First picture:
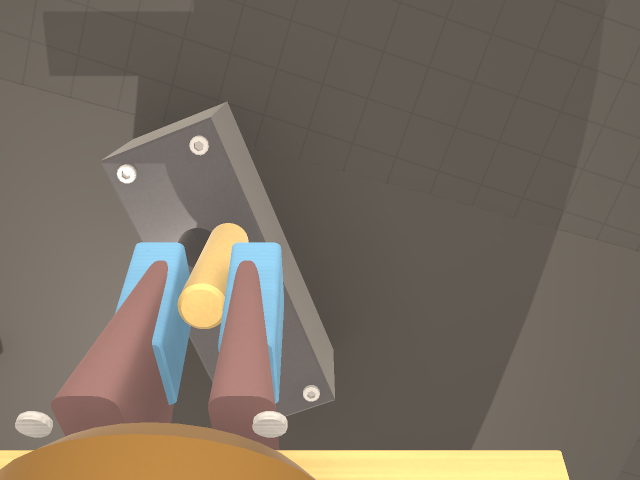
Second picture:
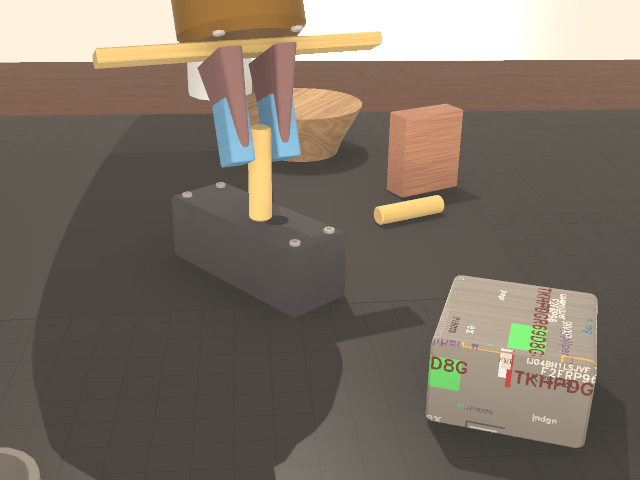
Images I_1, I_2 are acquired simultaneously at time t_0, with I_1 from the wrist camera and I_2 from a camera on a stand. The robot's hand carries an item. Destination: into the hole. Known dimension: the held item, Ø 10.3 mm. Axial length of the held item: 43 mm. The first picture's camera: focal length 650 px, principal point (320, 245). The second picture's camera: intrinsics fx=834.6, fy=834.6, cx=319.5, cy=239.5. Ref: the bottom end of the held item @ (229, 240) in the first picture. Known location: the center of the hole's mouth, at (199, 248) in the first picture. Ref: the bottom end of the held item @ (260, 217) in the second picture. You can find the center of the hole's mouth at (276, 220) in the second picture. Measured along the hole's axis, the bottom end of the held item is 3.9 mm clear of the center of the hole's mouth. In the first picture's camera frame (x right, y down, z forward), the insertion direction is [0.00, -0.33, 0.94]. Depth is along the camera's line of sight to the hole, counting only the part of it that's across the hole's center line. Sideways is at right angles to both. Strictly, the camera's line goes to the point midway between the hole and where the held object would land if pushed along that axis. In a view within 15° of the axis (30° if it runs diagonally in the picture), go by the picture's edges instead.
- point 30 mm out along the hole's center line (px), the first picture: (176, 292)
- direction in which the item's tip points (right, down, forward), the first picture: [0.00, -0.33, 0.94]
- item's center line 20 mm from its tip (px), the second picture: (260, 176)
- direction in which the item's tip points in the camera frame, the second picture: [-0.01, 0.91, 0.40]
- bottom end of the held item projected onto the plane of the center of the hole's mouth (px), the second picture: (260, 225)
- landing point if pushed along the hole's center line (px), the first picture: (231, 235)
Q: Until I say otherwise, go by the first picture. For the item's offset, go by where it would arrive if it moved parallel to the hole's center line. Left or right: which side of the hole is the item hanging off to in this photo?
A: right
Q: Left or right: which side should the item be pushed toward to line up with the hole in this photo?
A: left
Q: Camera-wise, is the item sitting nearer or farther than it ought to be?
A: nearer
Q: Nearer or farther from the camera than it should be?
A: nearer
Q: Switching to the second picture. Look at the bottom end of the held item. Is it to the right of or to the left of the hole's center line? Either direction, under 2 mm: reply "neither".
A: left
